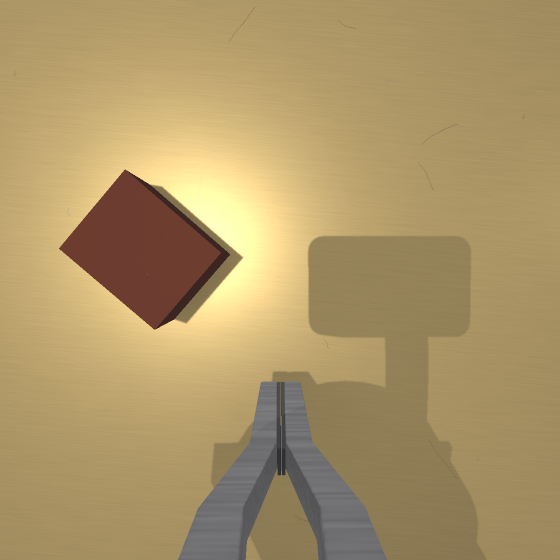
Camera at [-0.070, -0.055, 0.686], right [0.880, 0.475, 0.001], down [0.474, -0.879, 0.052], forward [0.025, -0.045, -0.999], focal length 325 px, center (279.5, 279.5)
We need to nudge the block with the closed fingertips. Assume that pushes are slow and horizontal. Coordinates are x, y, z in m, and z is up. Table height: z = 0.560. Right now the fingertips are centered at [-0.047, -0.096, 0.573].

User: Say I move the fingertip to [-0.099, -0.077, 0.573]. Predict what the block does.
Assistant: It slides along with almost no turn.

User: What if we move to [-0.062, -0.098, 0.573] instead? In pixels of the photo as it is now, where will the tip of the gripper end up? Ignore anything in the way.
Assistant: [240, 380]
